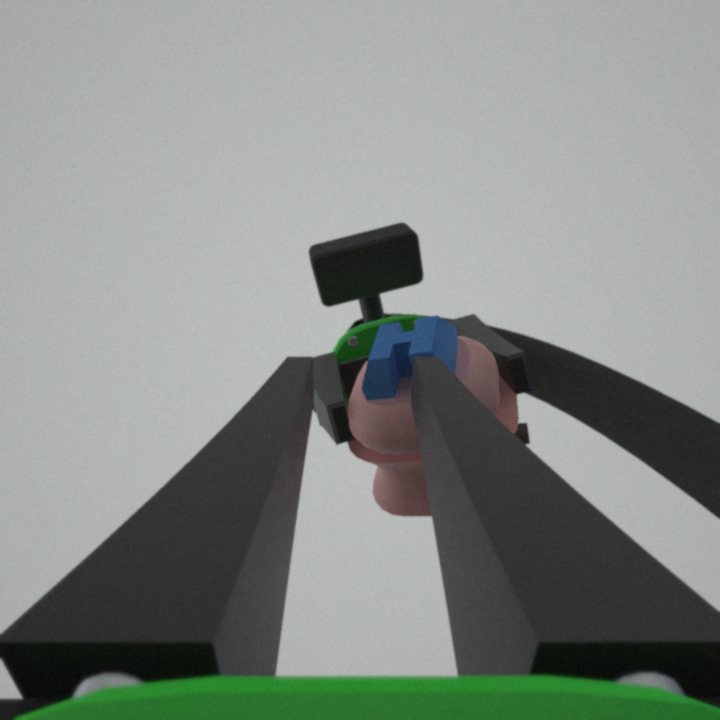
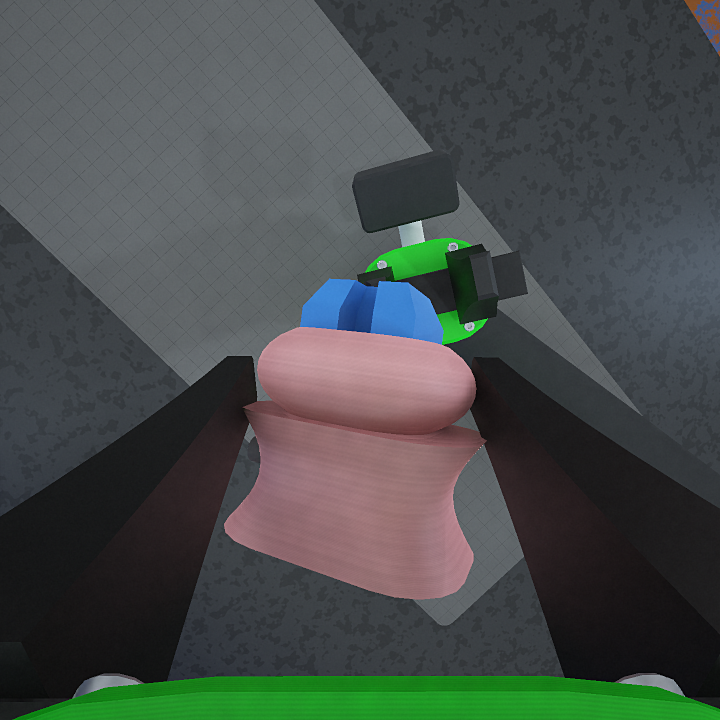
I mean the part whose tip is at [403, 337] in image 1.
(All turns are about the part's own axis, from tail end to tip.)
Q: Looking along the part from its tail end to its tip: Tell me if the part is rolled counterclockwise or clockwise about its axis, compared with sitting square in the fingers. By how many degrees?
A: Counterclockwise, 24°
